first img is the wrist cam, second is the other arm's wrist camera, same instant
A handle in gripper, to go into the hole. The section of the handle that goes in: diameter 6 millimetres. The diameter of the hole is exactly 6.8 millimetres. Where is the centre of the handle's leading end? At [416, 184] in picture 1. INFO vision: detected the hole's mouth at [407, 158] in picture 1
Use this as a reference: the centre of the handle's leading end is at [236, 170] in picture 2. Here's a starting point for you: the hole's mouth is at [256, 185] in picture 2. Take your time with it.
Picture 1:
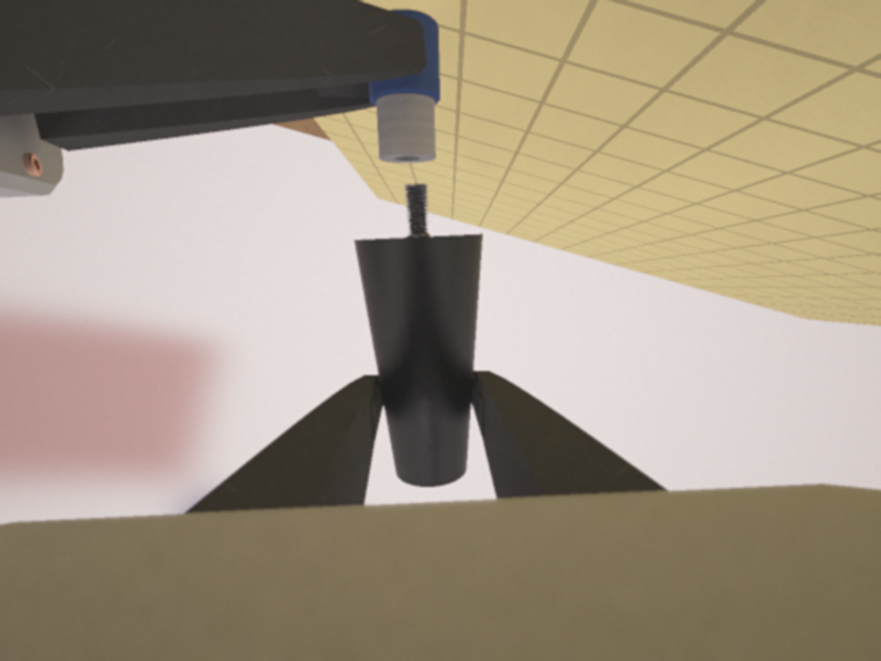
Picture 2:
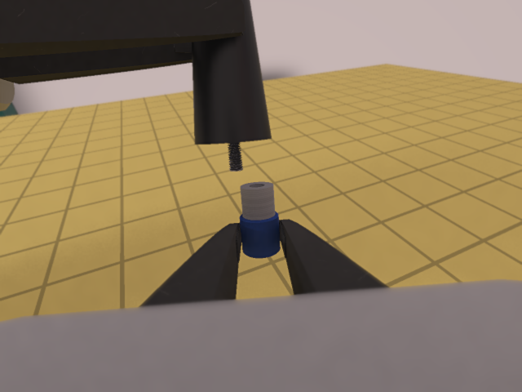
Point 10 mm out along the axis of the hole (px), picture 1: [409, 199]
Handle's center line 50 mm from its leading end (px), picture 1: [426, 385]
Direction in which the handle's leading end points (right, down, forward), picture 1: [-0.05, -0.98, -0.20]
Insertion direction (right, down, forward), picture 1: [-0.03, -0.98, -0.20]
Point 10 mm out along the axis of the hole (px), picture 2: [255, 162]
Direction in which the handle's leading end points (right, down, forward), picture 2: [0.07, 0.97, 0.24]
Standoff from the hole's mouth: 7 mm
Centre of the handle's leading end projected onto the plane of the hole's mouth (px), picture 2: [237, 187]
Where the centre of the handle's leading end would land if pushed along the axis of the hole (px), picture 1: [414, 152]
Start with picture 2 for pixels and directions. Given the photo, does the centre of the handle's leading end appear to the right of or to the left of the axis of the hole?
Left
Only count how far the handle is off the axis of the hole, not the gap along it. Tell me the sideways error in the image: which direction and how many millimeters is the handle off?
Left, 8 mm
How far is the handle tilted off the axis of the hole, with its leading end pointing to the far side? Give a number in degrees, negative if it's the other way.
-1
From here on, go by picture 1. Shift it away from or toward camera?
Away
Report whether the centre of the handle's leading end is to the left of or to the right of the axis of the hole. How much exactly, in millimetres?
Right, 2 mm
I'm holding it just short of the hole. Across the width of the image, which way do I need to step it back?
To the left.
